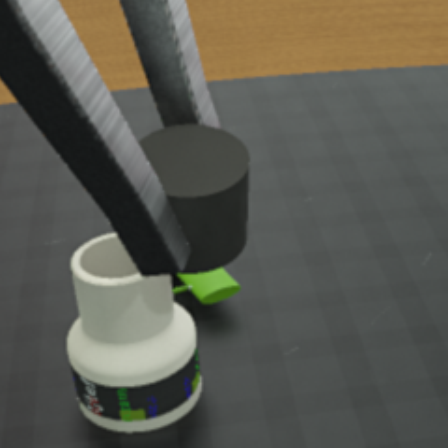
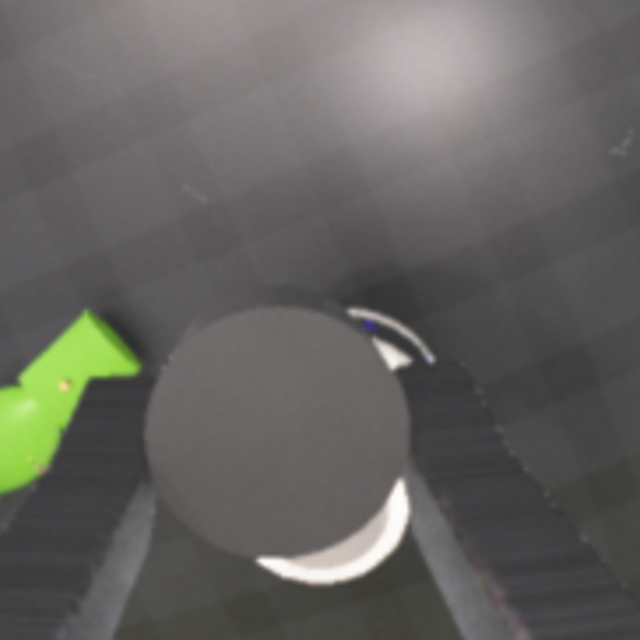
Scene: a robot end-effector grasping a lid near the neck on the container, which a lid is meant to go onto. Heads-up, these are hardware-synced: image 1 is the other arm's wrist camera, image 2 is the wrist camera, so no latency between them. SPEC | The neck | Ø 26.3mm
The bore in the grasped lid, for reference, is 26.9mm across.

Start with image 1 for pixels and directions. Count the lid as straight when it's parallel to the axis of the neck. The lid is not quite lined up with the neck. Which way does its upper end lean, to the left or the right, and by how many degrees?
To the right, 2°
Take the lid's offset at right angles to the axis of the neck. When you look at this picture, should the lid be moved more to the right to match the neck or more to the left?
left
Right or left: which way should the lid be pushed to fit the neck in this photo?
It should be pushed to the left.
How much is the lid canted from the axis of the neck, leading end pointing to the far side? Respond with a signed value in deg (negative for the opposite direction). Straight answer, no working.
11
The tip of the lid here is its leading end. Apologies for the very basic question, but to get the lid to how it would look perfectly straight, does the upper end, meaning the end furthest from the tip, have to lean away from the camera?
Yes
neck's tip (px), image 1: x=118, y=256
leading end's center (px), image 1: x=190, y=235
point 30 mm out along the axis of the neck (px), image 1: x=105, y=155
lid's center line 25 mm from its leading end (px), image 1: x=189, y=159
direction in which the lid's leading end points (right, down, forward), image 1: [-0.07, 0.69, 0.72]
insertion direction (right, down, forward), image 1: [0.01, 0.81, 0.59]
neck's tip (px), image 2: x=316, y=505
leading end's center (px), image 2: x=275, y=392
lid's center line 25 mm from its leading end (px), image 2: x=277, y=436
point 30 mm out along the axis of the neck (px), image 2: x=286, y=606
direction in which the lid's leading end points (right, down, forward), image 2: [0.05, 0.10, 0.99]
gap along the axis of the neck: 5.5 mm
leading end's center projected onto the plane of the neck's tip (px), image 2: x=281, y=380
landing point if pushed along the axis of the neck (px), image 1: x=192, y=253
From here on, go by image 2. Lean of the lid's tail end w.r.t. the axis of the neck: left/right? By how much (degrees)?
right, 6 degrees
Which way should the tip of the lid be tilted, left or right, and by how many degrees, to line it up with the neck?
Right, 6 degrees
